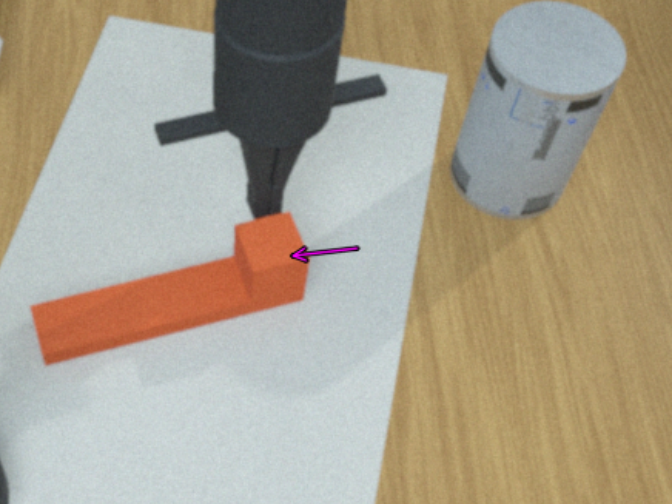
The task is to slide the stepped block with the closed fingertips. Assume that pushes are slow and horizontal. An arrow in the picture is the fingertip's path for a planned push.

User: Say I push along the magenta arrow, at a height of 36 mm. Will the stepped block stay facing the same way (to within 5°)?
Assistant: Yes
